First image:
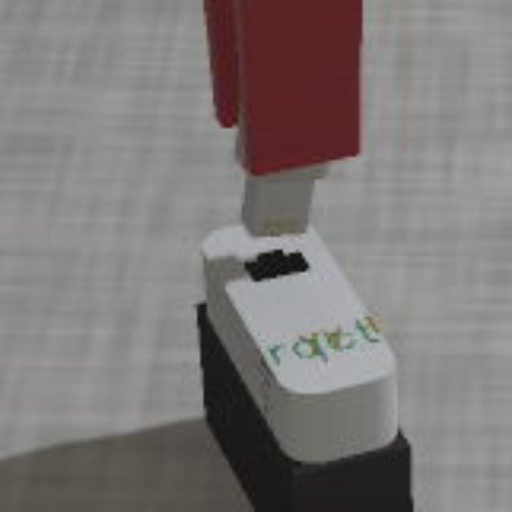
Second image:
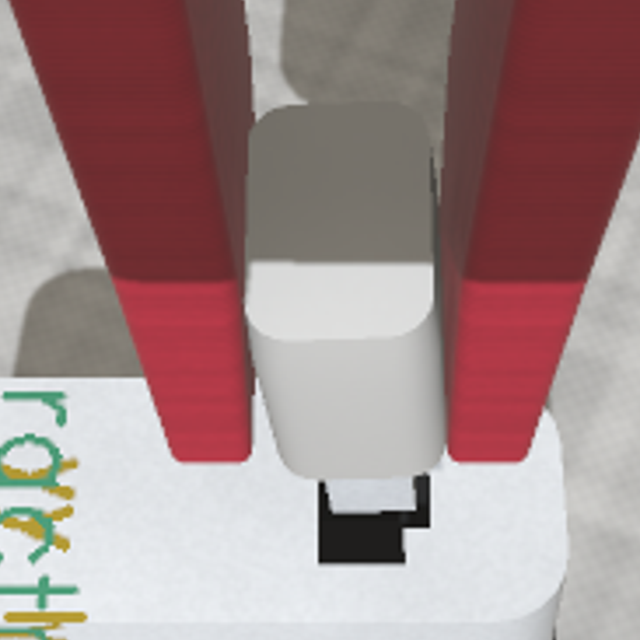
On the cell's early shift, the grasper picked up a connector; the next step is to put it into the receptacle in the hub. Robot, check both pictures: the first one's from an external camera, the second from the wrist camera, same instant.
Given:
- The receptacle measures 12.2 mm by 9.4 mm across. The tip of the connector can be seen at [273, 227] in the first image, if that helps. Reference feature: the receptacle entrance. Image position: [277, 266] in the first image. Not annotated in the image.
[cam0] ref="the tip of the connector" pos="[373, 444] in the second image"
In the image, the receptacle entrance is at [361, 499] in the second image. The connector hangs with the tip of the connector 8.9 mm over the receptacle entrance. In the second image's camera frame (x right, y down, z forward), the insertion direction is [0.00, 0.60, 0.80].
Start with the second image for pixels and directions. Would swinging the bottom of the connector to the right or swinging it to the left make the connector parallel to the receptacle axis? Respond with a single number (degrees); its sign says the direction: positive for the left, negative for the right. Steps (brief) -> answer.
Bottom at [373, 444]
30 mm back along its center line: [347, 277]
If it were straight, that would be at [377, 217]
The difference has a component of 29.1 px to the left
At about 14.82 px/mm, that's 29.1 / 14.82 = 2.0 mm
Its upper end leans asin(2.0 / 30) = 4° that way, so its bottom points to the right
So: 4
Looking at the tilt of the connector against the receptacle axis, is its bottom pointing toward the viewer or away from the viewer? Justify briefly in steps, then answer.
If it were straight, the connector would be seen about 31° from end-on
It's seen about 22° from end-on
Its upper end leans 31 - 22 = 9° toward the viewer, so its bottom points away from the viewer
So: Away
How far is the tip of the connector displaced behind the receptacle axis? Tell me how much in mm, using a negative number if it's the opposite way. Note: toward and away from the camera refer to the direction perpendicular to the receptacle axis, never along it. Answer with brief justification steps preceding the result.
The second image: bottom at [373, 444], receptacle at [361, 499]
The first image: bottom at [273, 227], receptacle at [277, 266]
Let g be the gap along the axis, d the offset away from the second image's camera, and s the offset to the right in the second image
s ≈ 0.9 mm
In the second image it looks 4.4 mm out along the axis: 0.49 g + 0.87 d - 0.01 s = 4.4
In the first image it looks 7.8 mm out along the axis: 0.83 g - 0.15 d + 0.54 s = 7.8
Solving: g = 8.8 mm, d = 0.1 mm
So: 0.1
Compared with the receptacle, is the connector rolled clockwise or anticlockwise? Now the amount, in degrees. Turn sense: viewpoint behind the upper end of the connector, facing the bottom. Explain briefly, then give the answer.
Across its bottom, its midline runs from [318, 445] to [428, 442]
Matched to the receptacle, that would run from [318, 445] to [428, 442]
So it's rolled about 0°
So: 0°
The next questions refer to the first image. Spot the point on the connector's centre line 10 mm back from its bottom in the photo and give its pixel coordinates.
[279, 185]
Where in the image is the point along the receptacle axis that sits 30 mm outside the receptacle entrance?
[269, 138]
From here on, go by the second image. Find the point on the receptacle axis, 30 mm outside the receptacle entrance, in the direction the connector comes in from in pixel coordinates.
[363, 293]
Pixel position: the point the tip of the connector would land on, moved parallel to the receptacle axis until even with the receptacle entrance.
[372, 498]
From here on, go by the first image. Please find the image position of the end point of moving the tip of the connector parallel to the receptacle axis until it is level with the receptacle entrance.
[275, 264]
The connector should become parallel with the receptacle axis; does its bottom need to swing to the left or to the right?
Right
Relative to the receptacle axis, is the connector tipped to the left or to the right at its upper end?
Right
